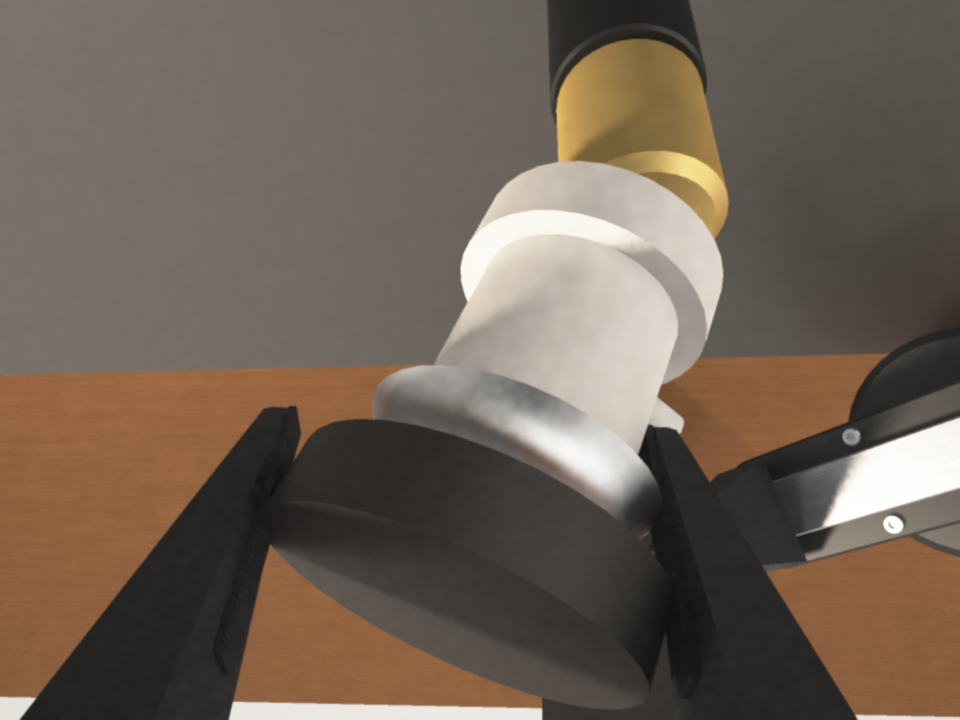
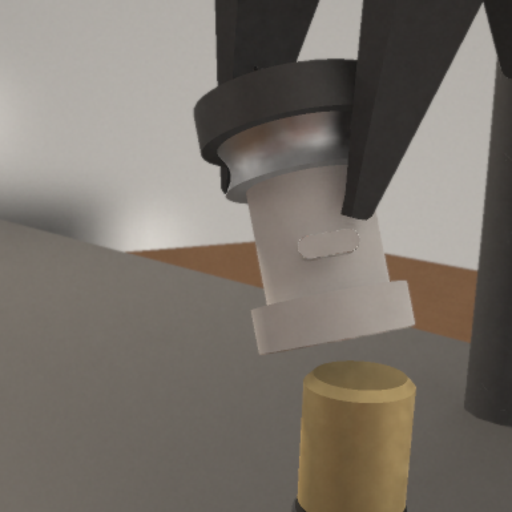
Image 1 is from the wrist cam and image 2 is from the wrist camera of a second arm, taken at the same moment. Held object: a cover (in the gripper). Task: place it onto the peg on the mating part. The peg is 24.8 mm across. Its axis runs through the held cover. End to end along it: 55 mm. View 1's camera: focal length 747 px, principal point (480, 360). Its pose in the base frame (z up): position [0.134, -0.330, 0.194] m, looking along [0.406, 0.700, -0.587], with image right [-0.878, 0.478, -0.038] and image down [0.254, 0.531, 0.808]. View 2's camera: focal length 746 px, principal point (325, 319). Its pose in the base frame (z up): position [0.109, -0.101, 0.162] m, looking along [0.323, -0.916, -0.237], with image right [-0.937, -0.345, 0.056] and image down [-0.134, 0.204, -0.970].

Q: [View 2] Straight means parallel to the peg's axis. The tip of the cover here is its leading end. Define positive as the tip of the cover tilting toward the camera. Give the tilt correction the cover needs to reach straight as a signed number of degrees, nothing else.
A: -14.4

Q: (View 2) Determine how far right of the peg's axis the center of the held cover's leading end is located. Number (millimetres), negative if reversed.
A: -6

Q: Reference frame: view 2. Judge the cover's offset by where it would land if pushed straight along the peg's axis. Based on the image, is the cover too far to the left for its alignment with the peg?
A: Yes

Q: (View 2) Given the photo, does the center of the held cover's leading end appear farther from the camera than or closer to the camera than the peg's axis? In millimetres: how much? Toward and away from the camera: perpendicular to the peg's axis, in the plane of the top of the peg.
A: 4 mm farther

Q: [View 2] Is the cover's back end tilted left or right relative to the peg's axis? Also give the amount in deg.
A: 14.6° left

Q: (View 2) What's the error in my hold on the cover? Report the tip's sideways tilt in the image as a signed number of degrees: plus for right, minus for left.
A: 14.6°
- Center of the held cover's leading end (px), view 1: (599, 260)
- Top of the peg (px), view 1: (644, 226)
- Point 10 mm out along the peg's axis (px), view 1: (650, 276)
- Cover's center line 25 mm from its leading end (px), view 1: (540, 393)
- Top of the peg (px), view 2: (360, 374)
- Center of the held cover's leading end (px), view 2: (337, 340)
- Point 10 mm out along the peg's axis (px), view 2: (363, 330)
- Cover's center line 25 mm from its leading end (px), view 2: (316, 230)
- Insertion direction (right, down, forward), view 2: [-0.06, 0.97, 0.24]
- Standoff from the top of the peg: 6 mm
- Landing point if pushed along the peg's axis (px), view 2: (335, 367)
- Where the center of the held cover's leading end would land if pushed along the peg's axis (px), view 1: (596, 230)

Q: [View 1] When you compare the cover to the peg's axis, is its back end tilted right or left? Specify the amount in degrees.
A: 20.1° left

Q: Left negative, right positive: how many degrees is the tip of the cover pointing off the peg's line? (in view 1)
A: 20.1°
